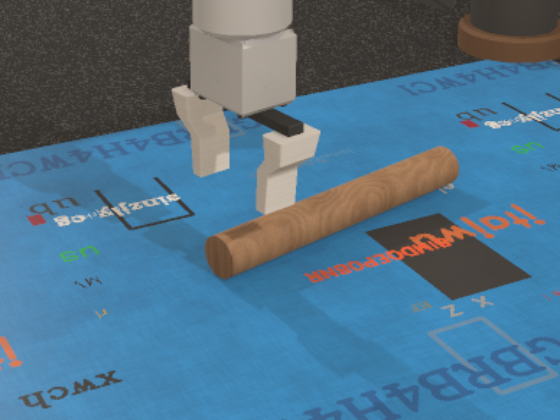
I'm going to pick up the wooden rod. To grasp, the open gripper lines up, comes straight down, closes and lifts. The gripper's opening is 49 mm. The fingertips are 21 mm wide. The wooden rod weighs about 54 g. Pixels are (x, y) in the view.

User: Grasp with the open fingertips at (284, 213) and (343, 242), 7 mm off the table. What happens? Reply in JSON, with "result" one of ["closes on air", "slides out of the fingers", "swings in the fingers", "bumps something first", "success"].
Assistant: {"result": "success"}
